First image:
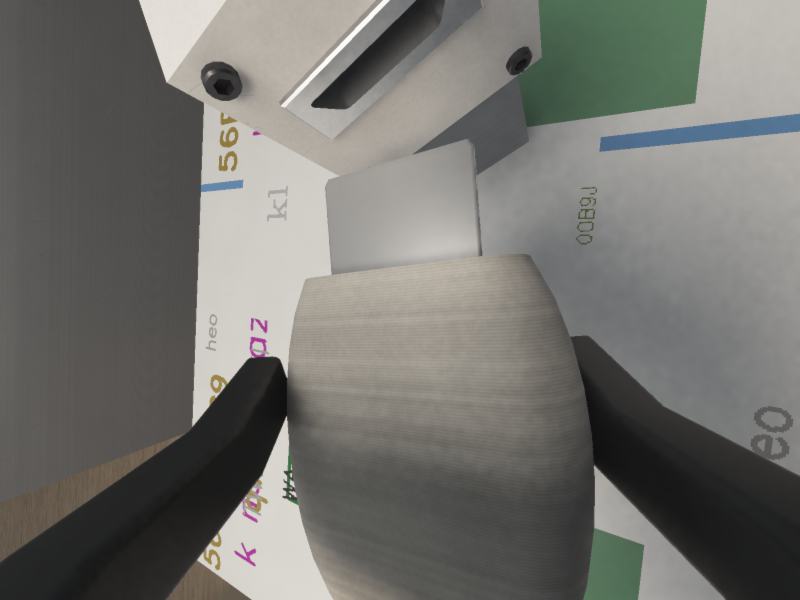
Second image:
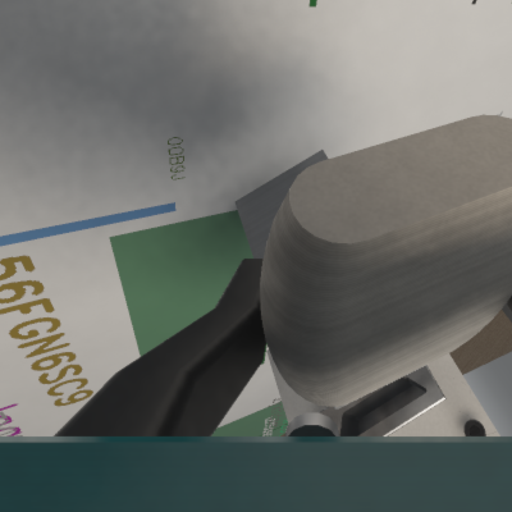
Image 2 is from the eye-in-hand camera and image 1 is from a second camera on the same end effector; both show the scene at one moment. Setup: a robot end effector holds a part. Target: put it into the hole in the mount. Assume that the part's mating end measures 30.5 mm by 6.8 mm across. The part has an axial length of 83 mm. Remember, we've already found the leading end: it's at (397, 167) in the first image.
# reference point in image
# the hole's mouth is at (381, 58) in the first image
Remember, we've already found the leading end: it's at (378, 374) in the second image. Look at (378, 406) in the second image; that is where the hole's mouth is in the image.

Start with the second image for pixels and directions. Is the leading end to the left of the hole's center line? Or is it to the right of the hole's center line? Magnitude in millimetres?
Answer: Right, 4.8 mm
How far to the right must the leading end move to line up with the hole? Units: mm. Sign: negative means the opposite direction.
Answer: -4.8
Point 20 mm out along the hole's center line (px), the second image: (361, 397)
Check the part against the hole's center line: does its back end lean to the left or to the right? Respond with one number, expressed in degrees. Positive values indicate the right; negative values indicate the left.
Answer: 19
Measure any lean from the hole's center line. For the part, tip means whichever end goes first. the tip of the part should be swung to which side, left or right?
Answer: right
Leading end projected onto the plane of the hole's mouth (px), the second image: (391, 384)
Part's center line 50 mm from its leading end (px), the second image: (401, 281)
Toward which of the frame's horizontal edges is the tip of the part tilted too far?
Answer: Toward the bottom edge
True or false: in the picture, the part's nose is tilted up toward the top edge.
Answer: False
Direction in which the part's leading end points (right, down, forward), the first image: [-0.07, -1.00, 0.00]
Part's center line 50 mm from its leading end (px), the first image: (417, 427)
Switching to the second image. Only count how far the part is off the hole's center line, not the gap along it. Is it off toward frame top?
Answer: Yes
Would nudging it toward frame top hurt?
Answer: Yes
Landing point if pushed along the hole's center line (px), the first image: (362, 93)
